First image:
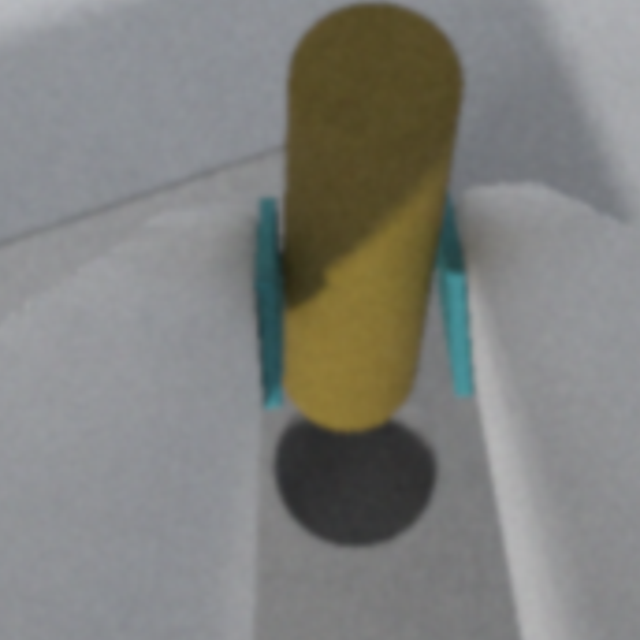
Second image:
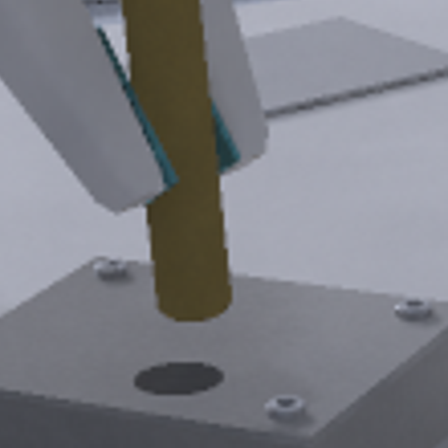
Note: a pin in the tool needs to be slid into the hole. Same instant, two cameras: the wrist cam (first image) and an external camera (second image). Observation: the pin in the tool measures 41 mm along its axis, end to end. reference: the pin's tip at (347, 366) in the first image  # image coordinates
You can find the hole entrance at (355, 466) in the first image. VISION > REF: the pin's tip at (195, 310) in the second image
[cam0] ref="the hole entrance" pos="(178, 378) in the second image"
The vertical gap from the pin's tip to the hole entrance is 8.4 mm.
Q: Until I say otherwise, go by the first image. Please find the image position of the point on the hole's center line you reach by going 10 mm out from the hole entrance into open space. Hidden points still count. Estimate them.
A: (350, 415)
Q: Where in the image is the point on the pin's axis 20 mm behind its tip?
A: (359, 242)
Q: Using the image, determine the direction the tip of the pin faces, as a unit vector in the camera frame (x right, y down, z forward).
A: [0.02, 0.47, 0.88]
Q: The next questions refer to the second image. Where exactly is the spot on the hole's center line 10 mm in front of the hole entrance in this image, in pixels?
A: (172, 288)
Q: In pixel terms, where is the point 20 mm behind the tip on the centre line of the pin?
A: (174, 127)
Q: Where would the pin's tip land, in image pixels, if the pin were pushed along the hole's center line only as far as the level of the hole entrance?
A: (200, 385)
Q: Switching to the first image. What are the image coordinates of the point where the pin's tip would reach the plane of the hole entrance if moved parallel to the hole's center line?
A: (351, 410)
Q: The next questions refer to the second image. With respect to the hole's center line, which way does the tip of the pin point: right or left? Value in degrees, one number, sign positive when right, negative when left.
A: 2
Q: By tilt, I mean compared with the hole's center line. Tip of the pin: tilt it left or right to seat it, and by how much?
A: Left by 2°
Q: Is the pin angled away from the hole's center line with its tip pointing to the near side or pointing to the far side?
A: Far side
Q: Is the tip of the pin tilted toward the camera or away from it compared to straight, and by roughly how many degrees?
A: Away from the camera, 2°
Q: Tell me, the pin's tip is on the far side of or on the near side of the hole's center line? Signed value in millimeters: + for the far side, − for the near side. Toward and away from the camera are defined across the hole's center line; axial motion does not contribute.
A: -2.4
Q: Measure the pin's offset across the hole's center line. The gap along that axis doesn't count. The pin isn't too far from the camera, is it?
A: No, it isn't.
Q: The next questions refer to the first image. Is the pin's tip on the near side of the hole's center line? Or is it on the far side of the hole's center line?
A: Far side
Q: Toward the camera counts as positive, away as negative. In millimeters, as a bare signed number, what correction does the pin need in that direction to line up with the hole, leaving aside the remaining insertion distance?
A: 3.3
